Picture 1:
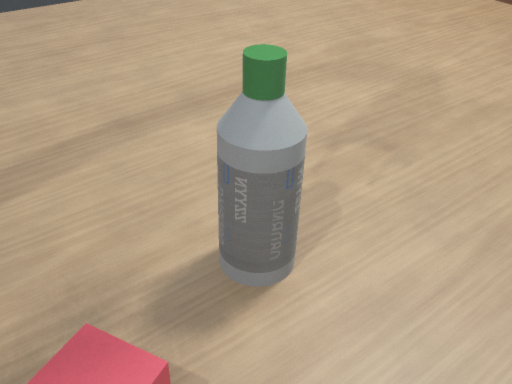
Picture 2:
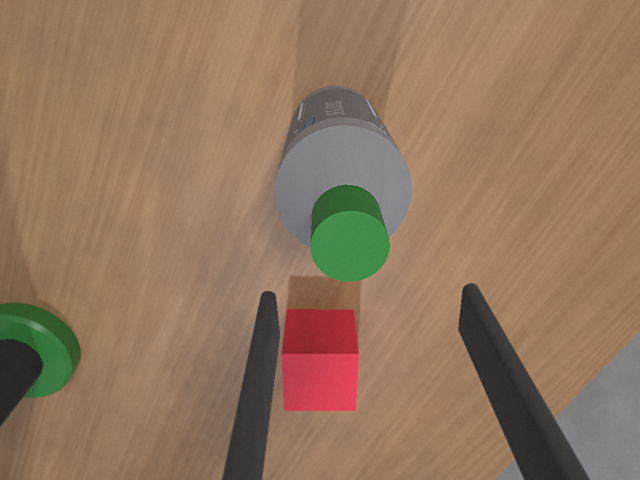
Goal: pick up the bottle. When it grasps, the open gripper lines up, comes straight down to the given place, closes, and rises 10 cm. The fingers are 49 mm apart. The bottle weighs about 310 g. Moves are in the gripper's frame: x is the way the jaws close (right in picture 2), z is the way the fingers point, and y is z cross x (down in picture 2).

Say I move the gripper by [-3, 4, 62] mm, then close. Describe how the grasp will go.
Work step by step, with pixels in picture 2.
Open fingertips: [283, 231] and [407, 226]
Their height above the table: 155 mm
Way in: clear.
The fingers overlap it by 22 mm from their tips.
Width at the pads: 27 mm
Once gripped, the pads press on it head-on.
Weight: about 310 g
Center of mass: [339, 162], 3 mm horizontally from the middle of where it's gripped
The pads can hold that.
Answer: It's held firmly, and lifts cleanly.
